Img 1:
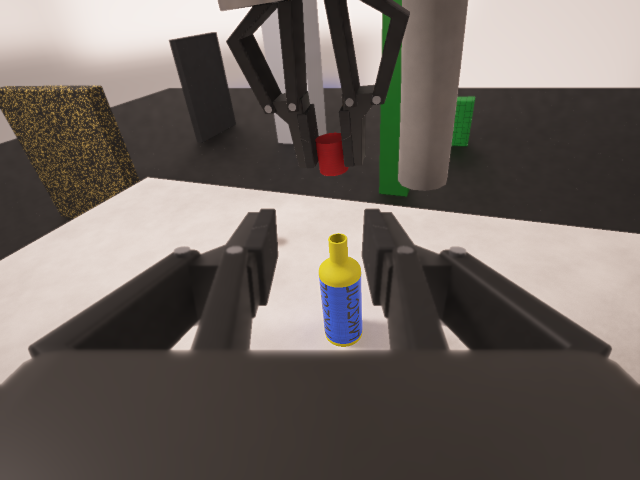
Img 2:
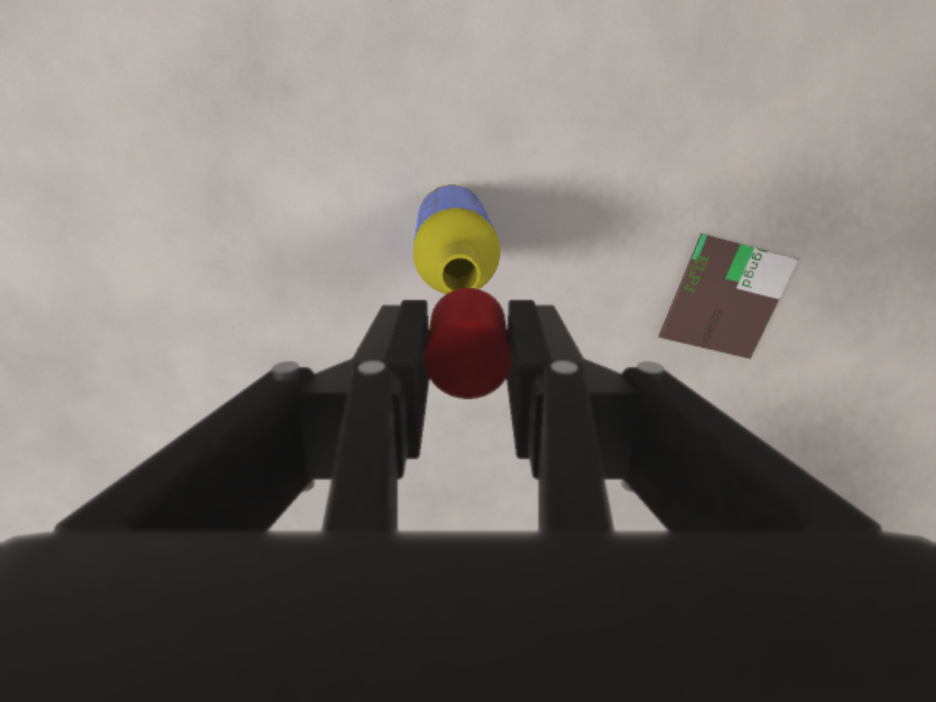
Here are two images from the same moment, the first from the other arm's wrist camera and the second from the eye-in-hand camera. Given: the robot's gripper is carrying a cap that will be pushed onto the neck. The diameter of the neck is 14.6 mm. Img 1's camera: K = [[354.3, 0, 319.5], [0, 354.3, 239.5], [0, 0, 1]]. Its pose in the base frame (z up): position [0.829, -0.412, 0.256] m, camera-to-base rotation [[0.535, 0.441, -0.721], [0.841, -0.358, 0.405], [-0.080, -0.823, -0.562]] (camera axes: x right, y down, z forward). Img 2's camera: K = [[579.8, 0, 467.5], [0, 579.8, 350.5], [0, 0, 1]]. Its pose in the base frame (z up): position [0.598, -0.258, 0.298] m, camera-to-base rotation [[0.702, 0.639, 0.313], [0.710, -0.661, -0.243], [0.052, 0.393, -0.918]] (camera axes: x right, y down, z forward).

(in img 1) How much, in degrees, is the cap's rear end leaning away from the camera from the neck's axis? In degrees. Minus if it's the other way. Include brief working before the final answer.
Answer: If it were straight, the cap would be seen about 67° from end-on
It's seen about 65° from end-on
Its rear end leans 67 - 65 = 2° towards the camera, so its leading end points away from the camera
So: -2
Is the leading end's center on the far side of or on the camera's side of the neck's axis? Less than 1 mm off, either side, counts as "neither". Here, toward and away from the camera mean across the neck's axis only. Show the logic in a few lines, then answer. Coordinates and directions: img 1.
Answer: Img 1: leading end at (334, 169), neck at (337, 238)
Img 2: leading end at (468, 323), neck at (459, 275)
Let g be the gap along the axis, d the offset away from img 1's camera, and s the offset to the right in img 1
s ≈ 0.5 mm
In img 1 it looks 46.5 mm out along the axis: 0.83 g + 0.56 d = 46.5
In img 2 it looks 12.4 mm out along the axis: 0.27 g - 0.96 d - 0.07 s = 12.4
Solving: g = 54.4 mm, d = 2.4 mm
So: Far side
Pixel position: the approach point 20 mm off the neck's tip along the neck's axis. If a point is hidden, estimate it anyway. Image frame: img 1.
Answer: (336, 215)
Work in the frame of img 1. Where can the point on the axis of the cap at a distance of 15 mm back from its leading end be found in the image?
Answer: (331, 148)
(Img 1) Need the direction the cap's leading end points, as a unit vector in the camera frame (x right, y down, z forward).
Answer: [0.14, 0.80, 0.58]
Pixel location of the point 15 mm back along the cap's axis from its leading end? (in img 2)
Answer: (468, 347)
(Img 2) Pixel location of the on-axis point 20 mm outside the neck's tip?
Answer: (462, 292)
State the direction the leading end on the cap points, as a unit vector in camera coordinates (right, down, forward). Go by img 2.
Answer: [0.00, -0.43, 0.90]
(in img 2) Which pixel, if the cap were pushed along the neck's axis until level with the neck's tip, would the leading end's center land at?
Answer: (459, 267)
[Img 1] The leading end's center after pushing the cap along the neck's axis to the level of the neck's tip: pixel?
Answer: (338, 236)
